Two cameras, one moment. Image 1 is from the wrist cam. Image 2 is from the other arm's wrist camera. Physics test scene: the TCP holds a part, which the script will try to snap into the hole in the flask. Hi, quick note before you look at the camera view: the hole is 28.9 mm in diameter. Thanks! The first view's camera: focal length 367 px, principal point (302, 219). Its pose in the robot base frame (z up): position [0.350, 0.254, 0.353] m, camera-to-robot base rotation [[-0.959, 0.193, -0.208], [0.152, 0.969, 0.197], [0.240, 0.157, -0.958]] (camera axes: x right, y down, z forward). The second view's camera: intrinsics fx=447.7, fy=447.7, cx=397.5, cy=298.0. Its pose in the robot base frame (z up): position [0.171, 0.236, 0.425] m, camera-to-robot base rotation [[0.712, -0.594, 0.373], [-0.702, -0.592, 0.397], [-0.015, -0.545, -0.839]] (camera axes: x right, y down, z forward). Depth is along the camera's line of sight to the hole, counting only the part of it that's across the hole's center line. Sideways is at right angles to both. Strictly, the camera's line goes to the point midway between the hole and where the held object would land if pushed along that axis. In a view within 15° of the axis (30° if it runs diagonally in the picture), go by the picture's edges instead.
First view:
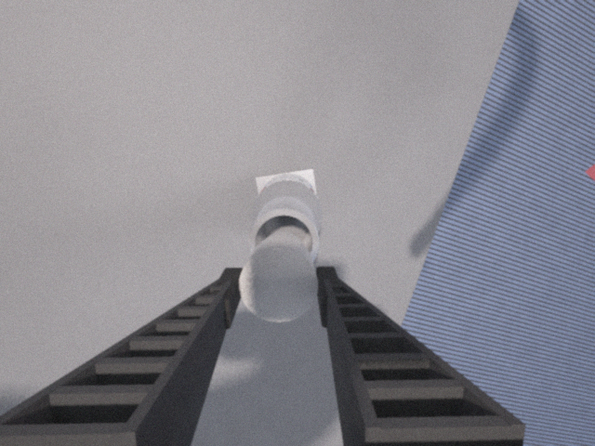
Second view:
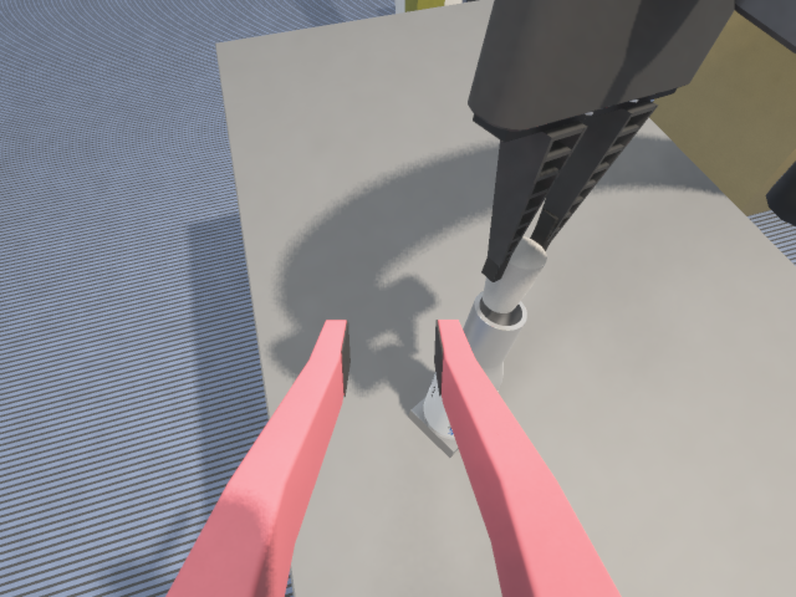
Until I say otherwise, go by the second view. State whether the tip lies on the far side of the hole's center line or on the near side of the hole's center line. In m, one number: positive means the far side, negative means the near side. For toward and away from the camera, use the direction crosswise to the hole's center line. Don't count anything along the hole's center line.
0.0021
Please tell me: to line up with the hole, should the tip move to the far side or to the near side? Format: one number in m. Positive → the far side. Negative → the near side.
-0.0021
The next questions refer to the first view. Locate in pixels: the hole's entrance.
(283, 243)
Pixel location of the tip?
(282, 253)
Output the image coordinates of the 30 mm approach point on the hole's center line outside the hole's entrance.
(281, 261)
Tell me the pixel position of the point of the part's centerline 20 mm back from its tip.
(281, 266)
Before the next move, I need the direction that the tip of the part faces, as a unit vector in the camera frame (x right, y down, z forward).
[-0.01, -0.20, 0.98]
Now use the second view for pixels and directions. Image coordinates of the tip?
(498, 300)
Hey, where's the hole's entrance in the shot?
(500, 308)
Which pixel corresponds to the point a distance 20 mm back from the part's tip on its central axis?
(509, 278)
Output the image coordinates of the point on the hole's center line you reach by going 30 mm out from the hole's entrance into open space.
(516, 276)
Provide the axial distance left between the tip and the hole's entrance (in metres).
0.0037 m
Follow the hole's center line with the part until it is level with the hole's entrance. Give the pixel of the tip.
(497, 304)
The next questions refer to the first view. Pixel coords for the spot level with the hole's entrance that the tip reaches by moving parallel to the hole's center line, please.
(283, 251)
